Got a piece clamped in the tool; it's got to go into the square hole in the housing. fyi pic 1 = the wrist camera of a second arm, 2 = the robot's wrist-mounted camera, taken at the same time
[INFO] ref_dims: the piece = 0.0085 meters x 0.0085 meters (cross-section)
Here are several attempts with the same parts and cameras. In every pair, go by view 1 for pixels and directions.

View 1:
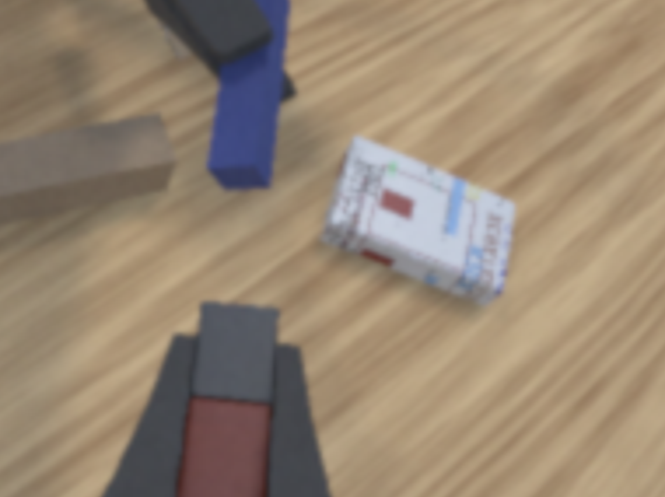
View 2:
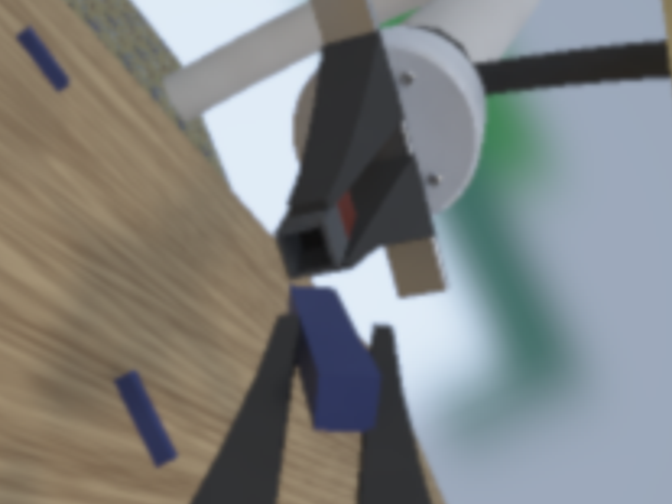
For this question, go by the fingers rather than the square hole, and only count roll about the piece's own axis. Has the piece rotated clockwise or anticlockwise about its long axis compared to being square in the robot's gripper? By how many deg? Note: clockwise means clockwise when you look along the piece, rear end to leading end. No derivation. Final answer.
0°
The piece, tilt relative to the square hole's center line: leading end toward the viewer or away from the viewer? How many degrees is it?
17° away
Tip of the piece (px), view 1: (238, 178)

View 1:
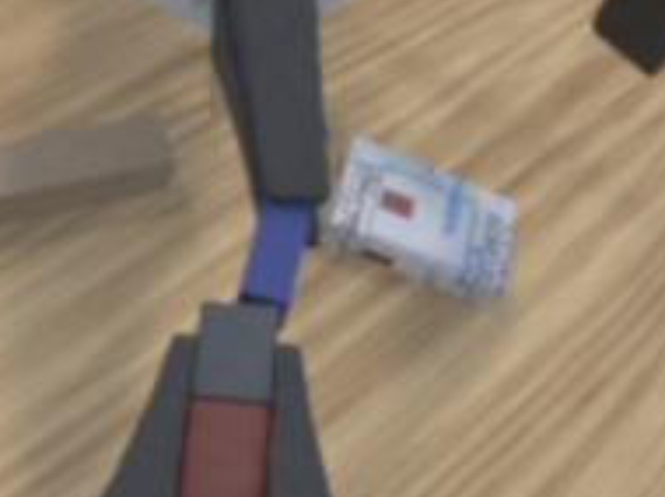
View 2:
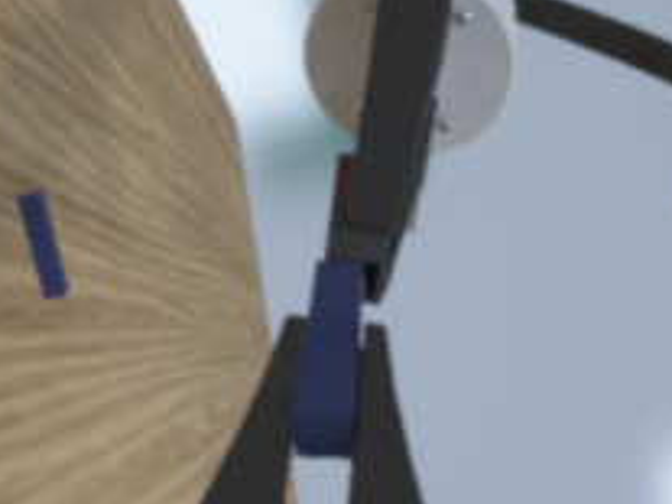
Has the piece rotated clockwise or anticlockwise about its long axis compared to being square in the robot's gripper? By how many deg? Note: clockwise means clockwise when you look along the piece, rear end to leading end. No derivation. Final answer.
5° anticlockwise
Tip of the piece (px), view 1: (260, 311)

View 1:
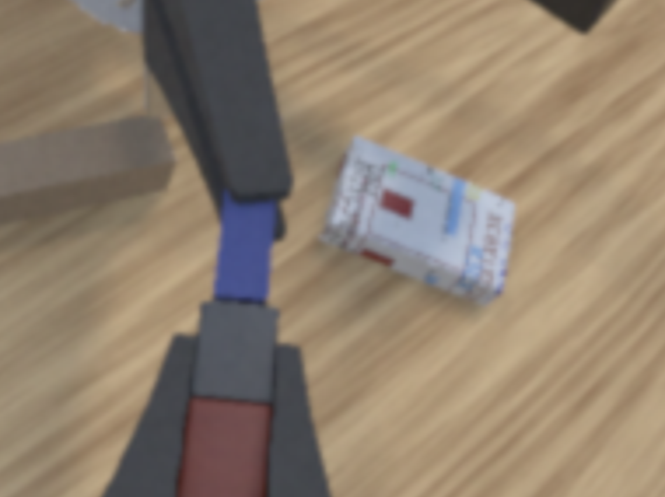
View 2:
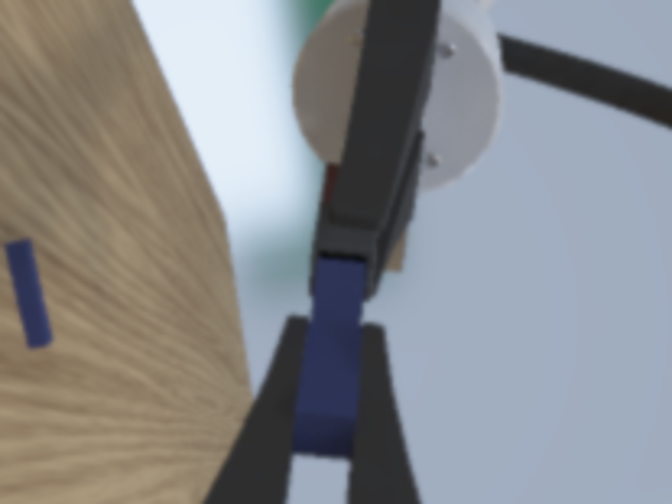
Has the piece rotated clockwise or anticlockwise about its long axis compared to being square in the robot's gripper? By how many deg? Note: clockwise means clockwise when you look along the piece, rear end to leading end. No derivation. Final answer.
0°
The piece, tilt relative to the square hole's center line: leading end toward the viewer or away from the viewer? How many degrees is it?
0°
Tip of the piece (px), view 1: (238, 313)

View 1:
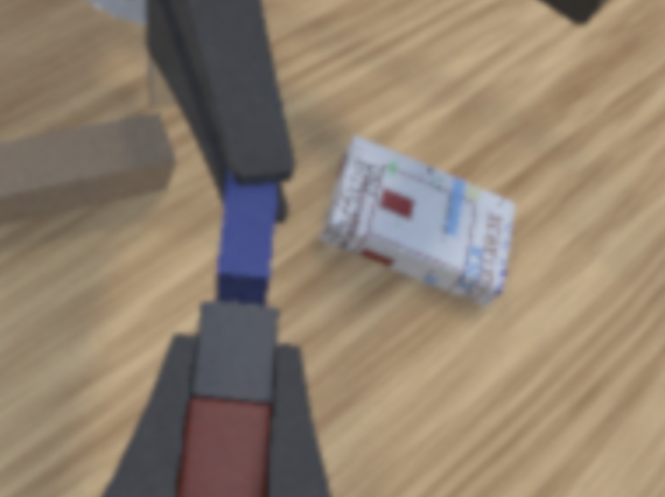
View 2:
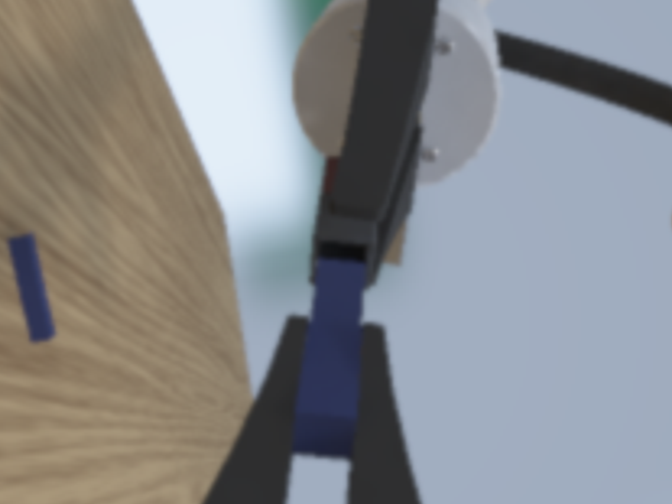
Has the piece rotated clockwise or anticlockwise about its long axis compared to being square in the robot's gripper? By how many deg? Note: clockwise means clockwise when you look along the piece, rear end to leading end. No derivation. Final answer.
0°
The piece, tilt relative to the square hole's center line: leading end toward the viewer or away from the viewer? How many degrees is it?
0°
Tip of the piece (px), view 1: (241, 291)

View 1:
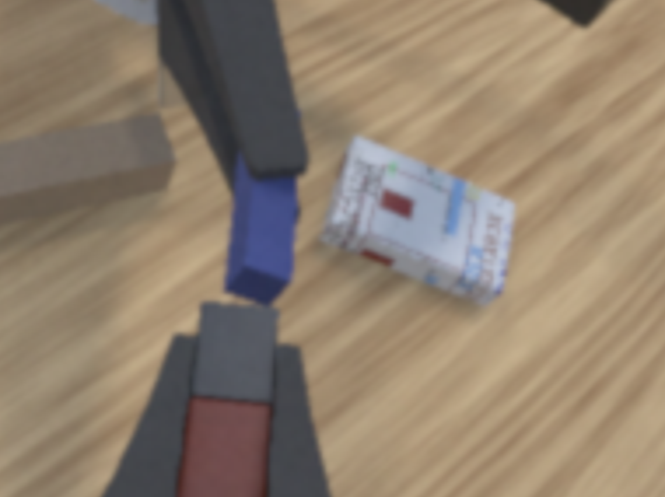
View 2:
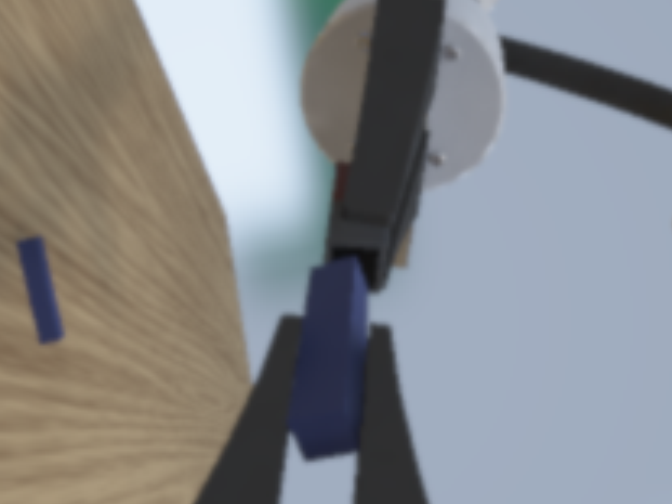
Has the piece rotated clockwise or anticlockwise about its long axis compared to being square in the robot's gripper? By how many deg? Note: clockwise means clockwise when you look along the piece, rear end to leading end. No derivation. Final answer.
22° anticlockwise
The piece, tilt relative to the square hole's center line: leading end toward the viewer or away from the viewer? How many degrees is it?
0°
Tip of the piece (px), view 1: (257, 287)

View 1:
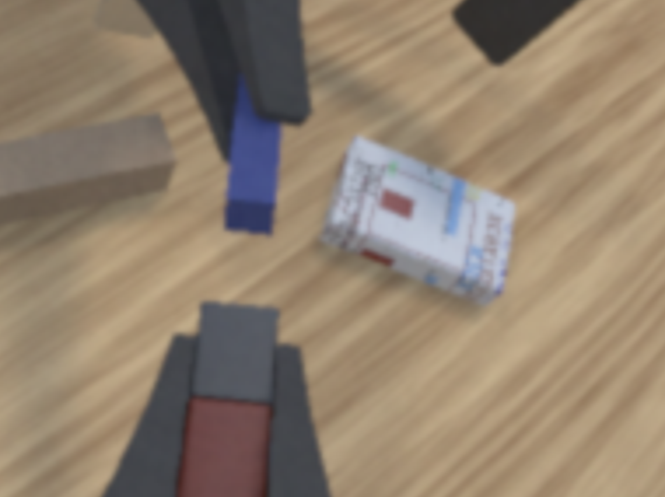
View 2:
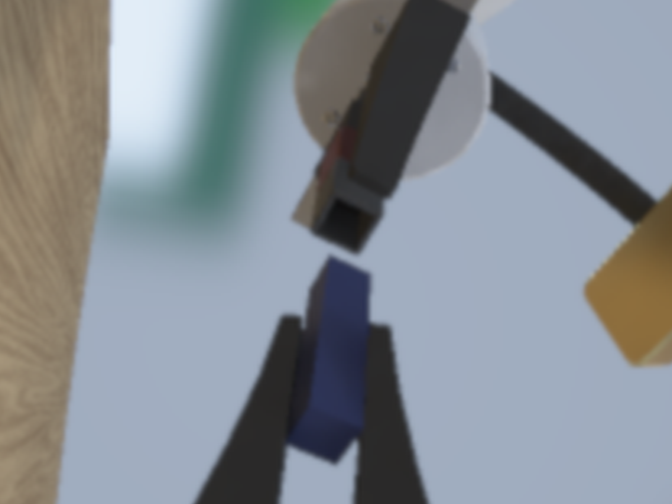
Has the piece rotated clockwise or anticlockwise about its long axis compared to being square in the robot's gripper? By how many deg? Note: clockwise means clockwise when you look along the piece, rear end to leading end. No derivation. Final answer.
22° clockwise
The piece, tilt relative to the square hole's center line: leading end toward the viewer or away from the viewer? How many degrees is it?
0°
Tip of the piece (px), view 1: (249, 217)
